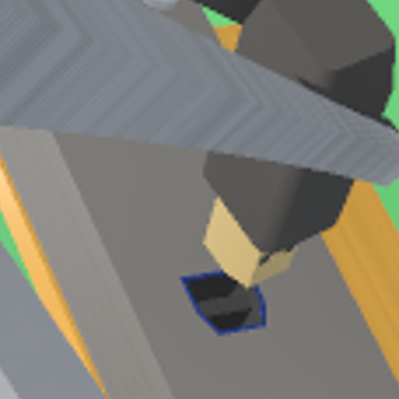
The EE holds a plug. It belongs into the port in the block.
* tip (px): [250, 254]
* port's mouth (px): [228, 301]
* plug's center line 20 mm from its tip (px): [284, 154]
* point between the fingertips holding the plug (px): [337, 82]
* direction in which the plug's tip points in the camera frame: [-0.28, 0.46, 0.84]
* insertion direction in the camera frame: [-0.43, 0.53, 0.73]
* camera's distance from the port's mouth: 18.3 cm
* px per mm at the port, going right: 8.5
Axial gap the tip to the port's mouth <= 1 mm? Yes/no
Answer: no
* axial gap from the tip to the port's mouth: 9.3 mm
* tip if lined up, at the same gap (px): [254, 255]
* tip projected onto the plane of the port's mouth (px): [223, 300]
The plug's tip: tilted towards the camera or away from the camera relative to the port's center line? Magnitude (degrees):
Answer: away, 10 degrees
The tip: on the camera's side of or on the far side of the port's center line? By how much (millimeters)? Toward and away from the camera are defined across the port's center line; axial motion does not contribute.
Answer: camera's side, 0.2 mm
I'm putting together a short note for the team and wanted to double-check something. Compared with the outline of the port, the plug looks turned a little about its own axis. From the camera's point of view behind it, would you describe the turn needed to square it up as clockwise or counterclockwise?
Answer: Clockwise
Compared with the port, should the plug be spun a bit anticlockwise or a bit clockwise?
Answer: clockwise
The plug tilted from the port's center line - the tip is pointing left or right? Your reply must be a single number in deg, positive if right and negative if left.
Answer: 6
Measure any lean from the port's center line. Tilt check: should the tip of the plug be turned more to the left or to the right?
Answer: left
